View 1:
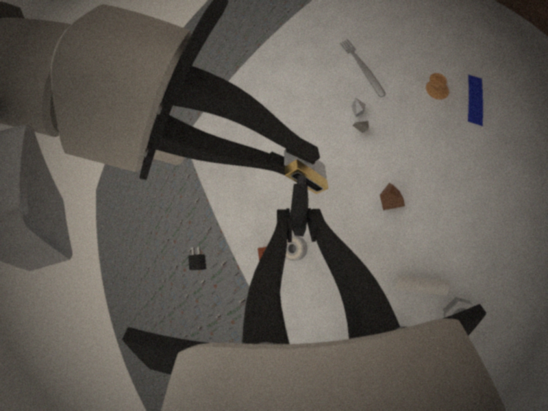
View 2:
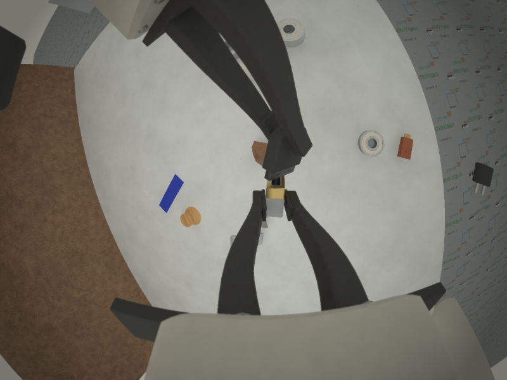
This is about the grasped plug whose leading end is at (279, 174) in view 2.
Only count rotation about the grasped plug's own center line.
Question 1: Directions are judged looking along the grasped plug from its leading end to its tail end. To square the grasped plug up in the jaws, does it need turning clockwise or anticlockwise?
Anticlockwise
